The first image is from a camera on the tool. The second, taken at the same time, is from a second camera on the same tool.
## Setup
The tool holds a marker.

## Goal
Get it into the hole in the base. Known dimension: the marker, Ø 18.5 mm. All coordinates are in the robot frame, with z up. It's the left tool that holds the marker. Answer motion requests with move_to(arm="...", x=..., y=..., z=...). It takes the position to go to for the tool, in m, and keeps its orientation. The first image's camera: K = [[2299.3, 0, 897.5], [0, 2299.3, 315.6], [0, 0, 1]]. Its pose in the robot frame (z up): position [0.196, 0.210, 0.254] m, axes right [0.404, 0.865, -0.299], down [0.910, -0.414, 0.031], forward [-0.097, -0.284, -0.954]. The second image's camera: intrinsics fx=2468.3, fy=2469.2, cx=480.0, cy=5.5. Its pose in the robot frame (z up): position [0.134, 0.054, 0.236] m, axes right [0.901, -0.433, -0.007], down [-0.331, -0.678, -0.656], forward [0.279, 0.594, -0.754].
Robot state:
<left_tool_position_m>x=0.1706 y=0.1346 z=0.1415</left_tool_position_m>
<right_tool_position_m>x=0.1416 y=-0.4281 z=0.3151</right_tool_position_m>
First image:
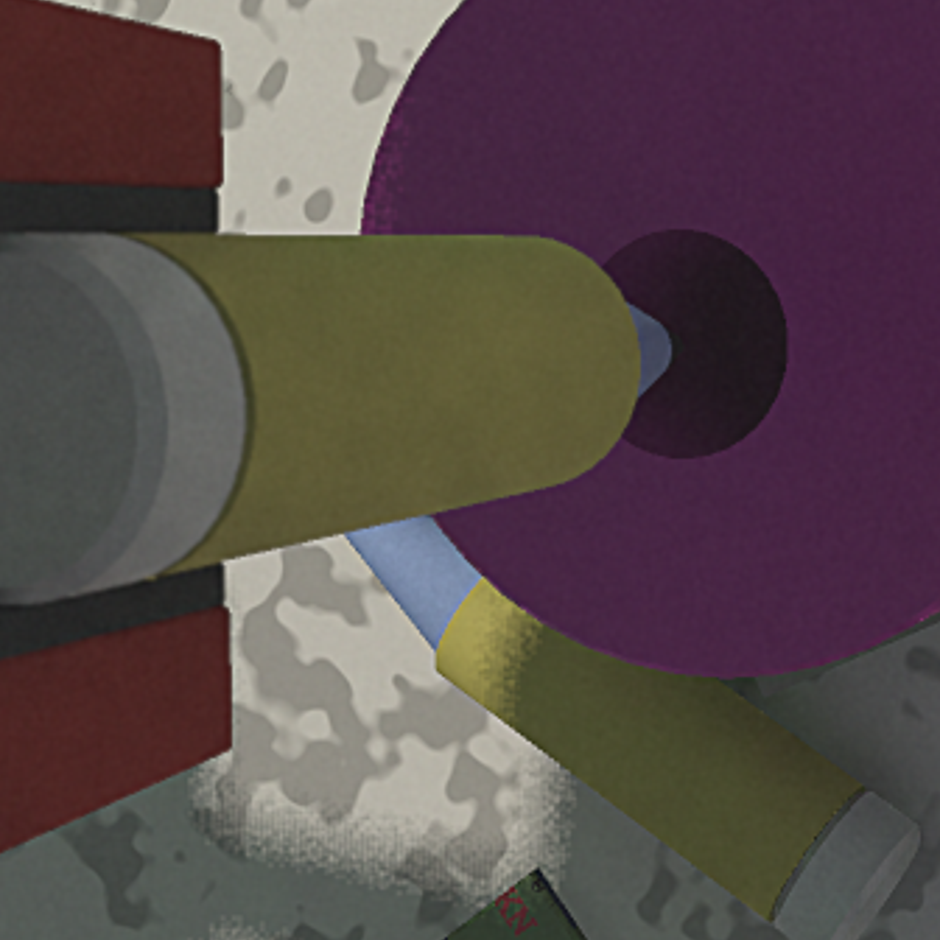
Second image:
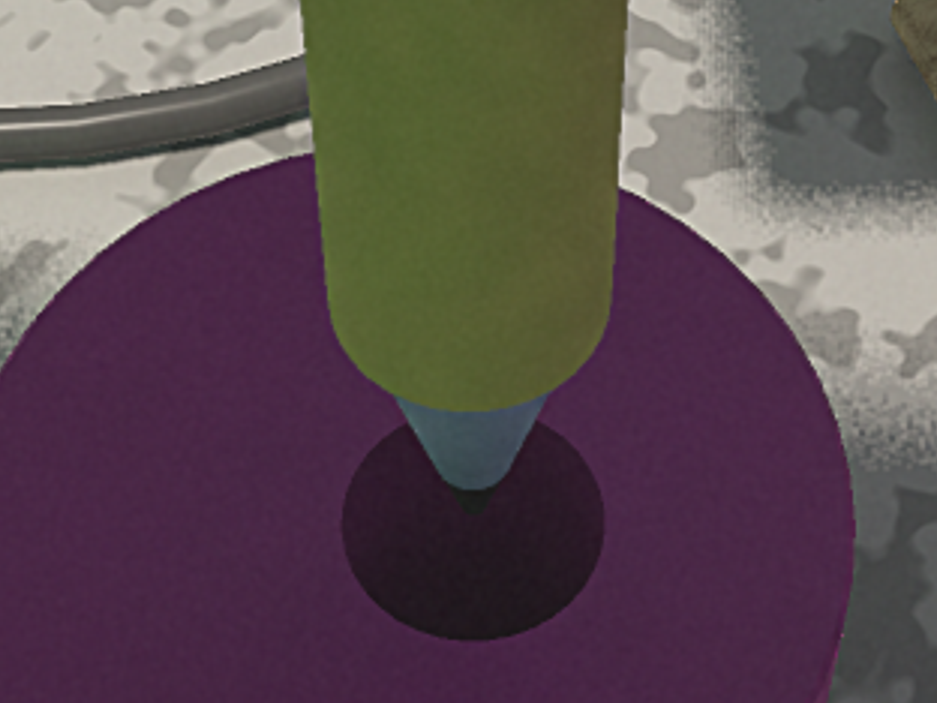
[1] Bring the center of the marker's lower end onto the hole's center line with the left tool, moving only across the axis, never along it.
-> move_to(arm="left", x=0.1705, y=0.1345, z=0.1415)

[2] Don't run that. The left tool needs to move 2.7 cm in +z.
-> move_to(arm="left", x=0.1706, y=0.1346, z=0.1685)
